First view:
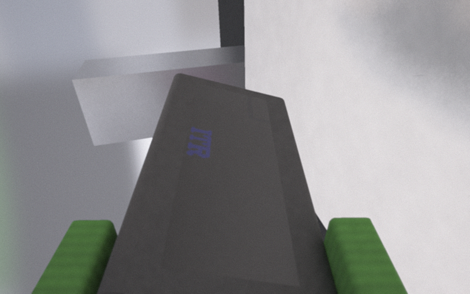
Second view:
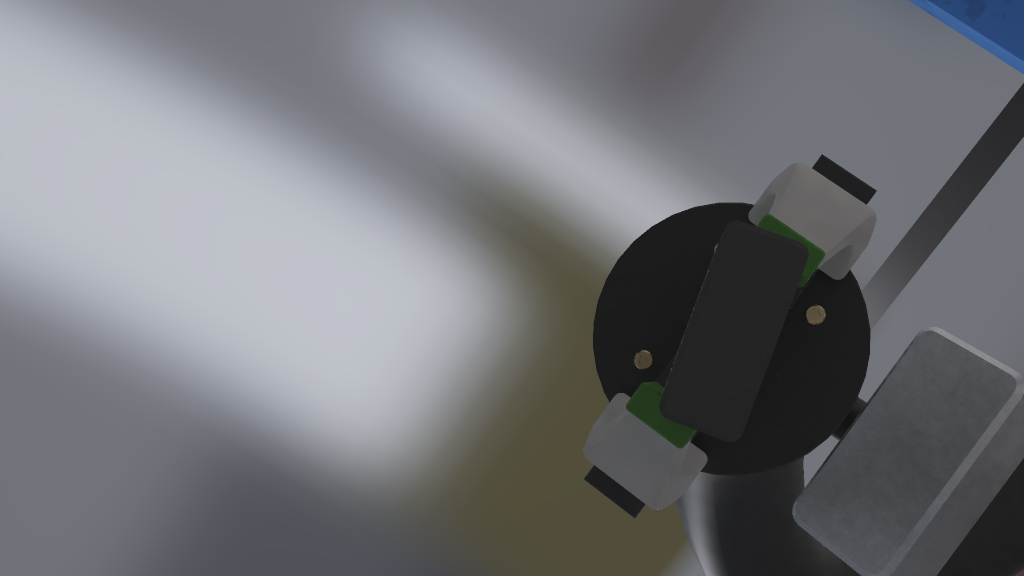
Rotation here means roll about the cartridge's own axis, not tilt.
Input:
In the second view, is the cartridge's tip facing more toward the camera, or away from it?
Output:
Toward
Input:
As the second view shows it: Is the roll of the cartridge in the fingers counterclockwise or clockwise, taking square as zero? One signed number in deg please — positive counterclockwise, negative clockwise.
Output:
16
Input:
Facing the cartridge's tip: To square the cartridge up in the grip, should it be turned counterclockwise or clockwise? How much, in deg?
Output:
16 deg clockwise
